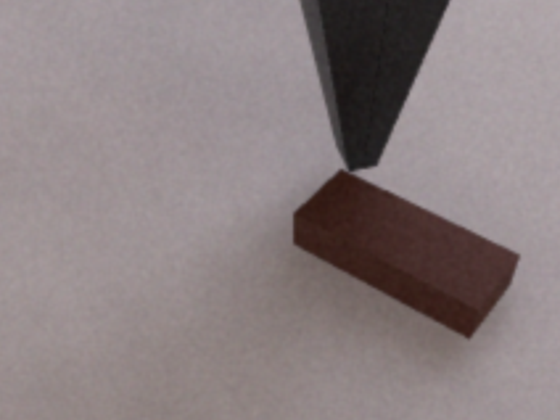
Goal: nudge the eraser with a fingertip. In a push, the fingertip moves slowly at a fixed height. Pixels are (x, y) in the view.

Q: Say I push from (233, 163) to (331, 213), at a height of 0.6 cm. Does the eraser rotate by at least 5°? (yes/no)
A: no
